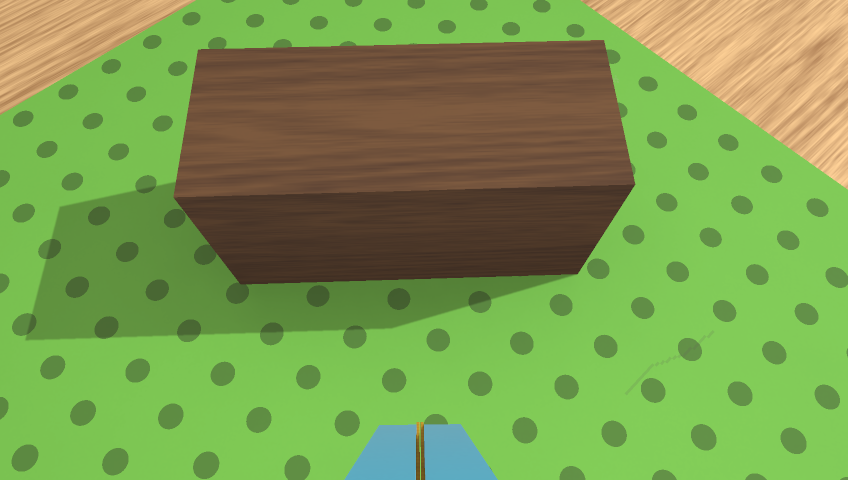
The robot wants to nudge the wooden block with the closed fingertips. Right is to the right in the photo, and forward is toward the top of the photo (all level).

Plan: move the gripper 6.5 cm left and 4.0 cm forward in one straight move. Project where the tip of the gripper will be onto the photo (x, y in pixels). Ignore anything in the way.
(122, 249)

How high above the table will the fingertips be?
3.0 cm

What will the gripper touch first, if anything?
Nothing

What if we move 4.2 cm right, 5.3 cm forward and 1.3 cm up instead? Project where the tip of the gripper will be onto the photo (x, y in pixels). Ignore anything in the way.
(620, 167)

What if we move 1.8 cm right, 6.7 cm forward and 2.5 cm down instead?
(483, 198)
